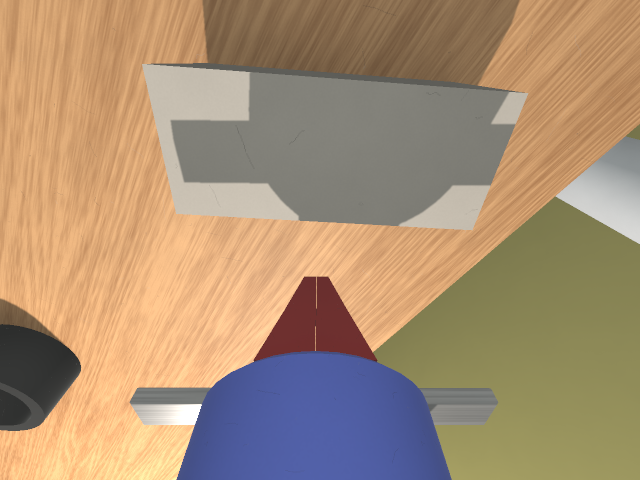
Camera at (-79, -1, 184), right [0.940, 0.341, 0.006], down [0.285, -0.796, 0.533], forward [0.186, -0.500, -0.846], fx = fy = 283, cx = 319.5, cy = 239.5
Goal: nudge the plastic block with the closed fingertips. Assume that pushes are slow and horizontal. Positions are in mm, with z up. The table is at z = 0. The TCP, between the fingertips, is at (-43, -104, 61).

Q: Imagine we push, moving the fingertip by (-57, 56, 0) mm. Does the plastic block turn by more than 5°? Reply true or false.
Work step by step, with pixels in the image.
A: The push goes from (316, 286) to (236, 162).
In the image, it goes mostly up.
The center of mass is at (330, 140). Projected to the push's height, it's at (332, 155).
The push's line passes left of the center of mass.
Pushing up, left of the center of mass, turns it clockwise.
Answer: true

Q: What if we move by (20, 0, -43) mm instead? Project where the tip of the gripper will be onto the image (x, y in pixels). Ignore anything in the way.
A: (343, 253)

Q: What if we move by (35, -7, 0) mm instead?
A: (366, 309)

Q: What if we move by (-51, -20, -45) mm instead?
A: (240, 245)

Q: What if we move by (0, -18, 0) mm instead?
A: (306, 307)

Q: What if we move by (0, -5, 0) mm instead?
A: (313, 292)

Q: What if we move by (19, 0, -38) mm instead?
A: (341, 256)

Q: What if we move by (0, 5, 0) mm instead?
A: (319, 280)
